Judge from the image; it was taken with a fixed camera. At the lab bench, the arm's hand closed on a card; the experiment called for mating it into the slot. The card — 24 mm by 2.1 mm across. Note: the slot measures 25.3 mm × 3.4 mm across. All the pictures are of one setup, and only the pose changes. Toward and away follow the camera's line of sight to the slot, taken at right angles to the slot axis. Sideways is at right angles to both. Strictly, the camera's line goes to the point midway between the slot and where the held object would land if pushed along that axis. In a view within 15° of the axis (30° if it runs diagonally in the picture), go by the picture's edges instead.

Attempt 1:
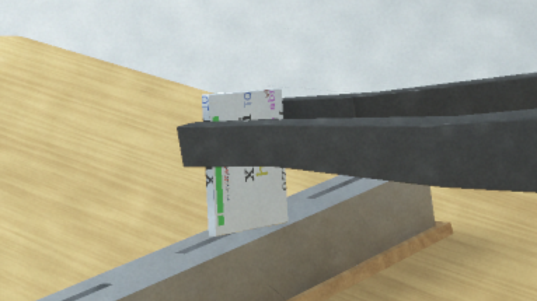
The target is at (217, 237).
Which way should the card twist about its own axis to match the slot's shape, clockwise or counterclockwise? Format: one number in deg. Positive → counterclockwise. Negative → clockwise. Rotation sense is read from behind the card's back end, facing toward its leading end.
0
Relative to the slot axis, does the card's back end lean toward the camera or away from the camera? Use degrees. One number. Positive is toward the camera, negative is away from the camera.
-6
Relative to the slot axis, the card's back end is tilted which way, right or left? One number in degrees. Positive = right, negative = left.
6
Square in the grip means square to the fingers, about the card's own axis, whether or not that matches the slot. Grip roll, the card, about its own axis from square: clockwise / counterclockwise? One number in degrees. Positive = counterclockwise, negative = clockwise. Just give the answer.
0

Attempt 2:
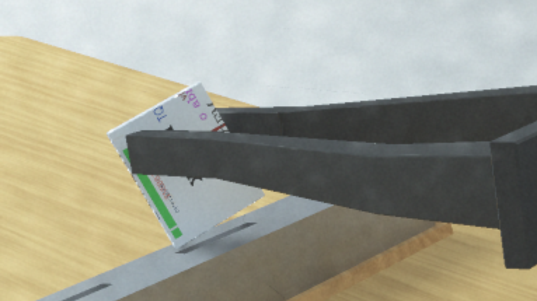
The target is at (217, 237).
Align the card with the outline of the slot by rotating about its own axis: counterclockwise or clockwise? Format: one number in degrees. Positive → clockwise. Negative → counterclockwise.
-32
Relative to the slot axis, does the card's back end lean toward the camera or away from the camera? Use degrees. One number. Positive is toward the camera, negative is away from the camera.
4
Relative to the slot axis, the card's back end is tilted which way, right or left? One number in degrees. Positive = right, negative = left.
-19
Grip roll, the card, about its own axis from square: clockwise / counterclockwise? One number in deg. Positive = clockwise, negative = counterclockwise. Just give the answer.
33

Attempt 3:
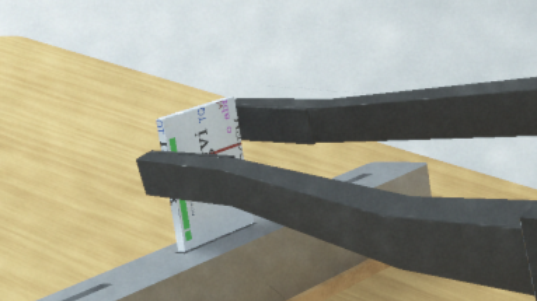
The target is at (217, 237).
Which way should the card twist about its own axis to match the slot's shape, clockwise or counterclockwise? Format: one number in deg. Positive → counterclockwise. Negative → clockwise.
0
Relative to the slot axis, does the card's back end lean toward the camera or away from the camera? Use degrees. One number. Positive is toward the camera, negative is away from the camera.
0
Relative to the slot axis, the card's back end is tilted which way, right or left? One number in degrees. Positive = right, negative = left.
0
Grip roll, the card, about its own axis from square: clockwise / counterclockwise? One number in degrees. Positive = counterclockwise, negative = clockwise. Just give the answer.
0

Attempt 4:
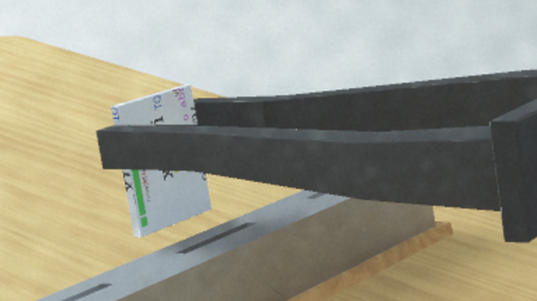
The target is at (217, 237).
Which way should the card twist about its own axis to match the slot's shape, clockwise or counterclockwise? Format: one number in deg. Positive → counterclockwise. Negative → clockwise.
0
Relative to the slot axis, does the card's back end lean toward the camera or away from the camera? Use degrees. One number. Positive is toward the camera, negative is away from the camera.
0
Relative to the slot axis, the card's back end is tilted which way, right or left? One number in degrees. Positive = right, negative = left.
0
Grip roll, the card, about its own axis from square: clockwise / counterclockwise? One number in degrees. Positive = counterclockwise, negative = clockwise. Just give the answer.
-4

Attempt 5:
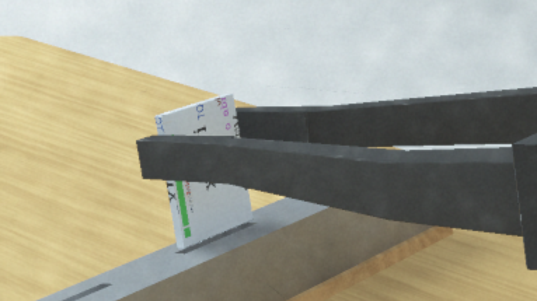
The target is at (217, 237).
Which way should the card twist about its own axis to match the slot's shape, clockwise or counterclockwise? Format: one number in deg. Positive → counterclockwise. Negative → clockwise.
0
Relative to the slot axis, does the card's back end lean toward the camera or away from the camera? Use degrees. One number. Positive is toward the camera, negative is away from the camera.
0
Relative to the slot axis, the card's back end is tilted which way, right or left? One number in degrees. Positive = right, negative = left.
0
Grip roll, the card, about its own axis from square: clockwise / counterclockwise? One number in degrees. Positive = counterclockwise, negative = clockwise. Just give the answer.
0

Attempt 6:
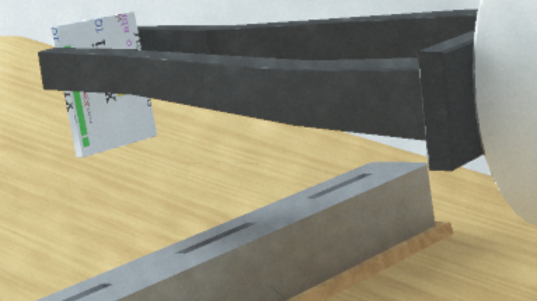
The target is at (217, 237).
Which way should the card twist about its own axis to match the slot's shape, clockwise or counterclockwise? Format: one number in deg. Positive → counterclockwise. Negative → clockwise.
1
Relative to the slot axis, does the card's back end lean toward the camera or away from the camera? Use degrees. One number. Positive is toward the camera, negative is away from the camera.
-3
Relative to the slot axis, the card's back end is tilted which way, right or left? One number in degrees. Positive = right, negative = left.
-1
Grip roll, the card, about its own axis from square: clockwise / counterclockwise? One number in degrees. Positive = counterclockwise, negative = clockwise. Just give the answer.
-6

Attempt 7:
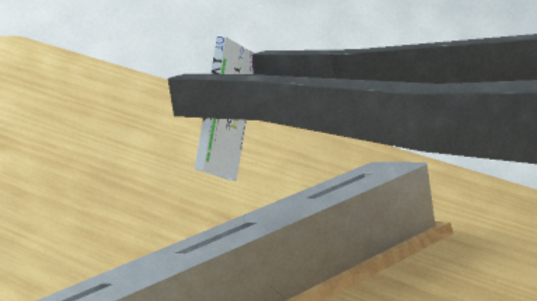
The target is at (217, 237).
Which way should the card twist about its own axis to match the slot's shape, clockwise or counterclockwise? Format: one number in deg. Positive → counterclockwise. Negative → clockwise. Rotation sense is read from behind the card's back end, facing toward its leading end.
-23
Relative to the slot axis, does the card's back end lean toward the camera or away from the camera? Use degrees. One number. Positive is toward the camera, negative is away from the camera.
-15
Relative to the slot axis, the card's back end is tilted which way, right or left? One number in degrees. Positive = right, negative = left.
18
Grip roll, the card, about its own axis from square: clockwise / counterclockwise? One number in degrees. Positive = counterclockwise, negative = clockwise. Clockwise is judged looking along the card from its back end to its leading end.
22

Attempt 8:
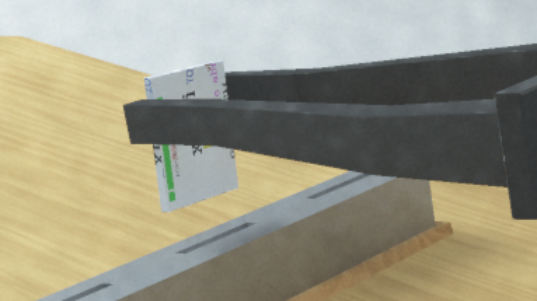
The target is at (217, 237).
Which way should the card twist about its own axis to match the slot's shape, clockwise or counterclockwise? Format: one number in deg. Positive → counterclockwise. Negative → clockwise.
0
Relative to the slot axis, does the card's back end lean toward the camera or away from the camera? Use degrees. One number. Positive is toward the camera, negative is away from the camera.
0
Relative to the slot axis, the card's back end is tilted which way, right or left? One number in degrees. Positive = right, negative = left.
2
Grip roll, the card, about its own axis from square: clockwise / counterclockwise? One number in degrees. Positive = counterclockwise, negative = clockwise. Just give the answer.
0
